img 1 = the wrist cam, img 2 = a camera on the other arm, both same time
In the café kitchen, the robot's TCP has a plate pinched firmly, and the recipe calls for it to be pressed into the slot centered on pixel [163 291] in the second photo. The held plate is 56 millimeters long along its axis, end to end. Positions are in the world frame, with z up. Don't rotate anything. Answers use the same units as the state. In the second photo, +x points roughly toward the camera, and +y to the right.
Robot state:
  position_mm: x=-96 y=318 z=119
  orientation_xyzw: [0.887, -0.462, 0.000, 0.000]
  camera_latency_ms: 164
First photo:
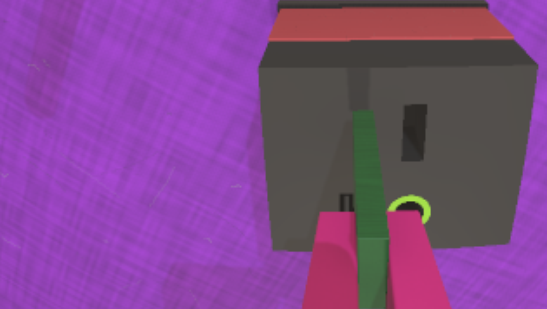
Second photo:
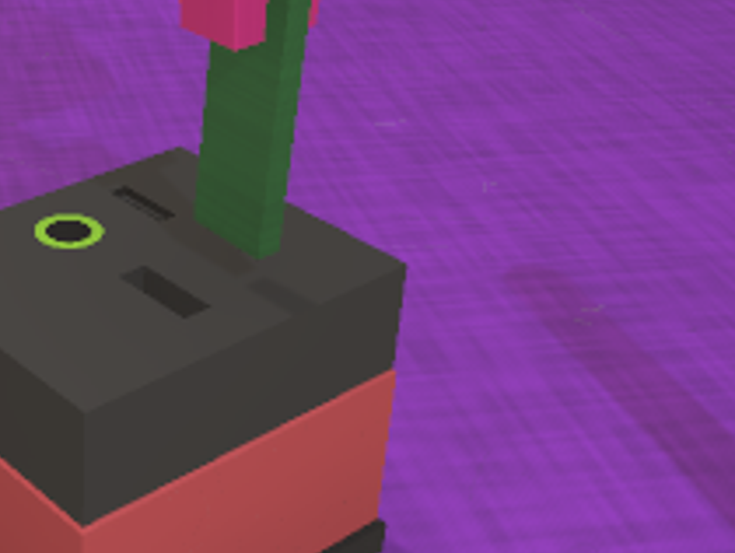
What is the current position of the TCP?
x=-96 y=318 z=119
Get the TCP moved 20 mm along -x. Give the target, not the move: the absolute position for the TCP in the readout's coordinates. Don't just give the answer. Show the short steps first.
Now at x=-96 y=318 z=119
Move by x=-20 y=0 z=0
x: -96 - 20 = -116
y: 318 + 0 = 318
z: 119 + 0 = 119
Answer: x=-116 y=318 z=119
